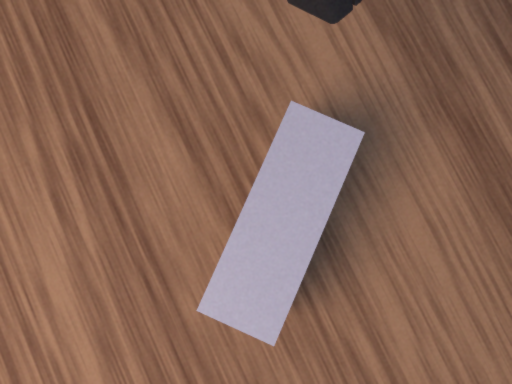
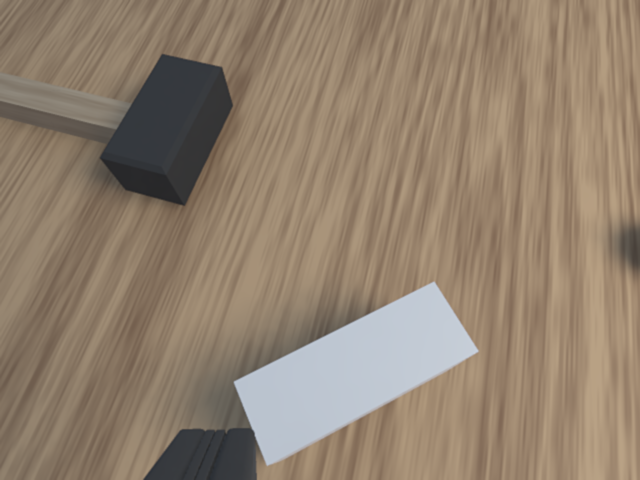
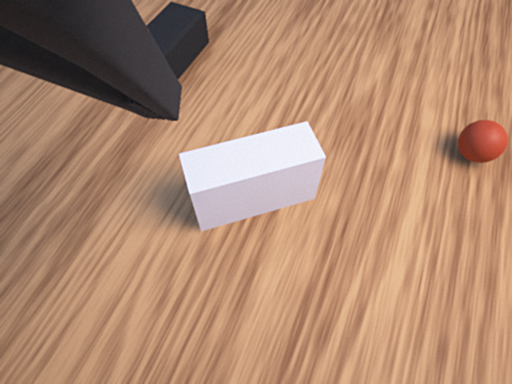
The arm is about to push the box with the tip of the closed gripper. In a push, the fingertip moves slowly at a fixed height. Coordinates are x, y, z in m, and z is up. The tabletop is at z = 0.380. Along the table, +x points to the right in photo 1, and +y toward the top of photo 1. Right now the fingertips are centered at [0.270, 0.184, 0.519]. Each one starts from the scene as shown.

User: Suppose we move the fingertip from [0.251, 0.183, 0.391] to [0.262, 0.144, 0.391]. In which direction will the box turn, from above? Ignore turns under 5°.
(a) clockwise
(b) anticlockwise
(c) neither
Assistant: a

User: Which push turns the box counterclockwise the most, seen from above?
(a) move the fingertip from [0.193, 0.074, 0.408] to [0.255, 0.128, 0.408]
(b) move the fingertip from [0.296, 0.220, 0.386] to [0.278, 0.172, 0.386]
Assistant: (a)

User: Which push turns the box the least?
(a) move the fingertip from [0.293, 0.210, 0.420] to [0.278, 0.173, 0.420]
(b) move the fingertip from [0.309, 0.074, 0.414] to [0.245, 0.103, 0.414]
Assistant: (a)
